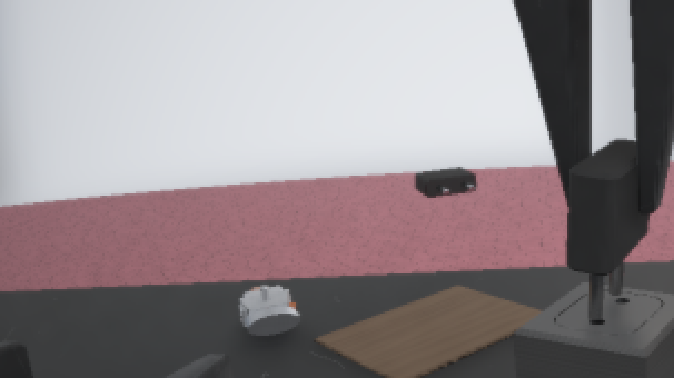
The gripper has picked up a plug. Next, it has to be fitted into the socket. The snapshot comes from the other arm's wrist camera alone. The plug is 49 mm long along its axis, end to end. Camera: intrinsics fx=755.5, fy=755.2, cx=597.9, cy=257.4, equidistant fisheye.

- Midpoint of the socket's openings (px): [610, 311]
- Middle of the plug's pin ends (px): [605, 305]
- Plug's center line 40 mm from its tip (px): [613, 184]
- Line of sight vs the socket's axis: 67.9 deg
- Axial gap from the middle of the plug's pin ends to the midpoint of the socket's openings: 1.1 mm
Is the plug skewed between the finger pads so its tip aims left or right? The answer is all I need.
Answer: Left
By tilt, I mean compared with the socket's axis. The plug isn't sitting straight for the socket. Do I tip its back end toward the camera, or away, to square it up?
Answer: Away
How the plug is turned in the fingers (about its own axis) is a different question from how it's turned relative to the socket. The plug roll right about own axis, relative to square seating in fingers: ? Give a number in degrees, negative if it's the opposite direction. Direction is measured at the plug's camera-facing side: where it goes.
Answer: -4.2
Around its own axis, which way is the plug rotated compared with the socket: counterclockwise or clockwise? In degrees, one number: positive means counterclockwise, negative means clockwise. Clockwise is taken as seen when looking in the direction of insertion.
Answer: 5.0
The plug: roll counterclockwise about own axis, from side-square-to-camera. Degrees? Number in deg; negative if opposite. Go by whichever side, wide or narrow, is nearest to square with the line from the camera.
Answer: -18.0
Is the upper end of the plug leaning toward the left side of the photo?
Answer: No
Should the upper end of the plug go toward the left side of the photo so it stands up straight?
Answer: Yes
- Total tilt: 6.9 deg
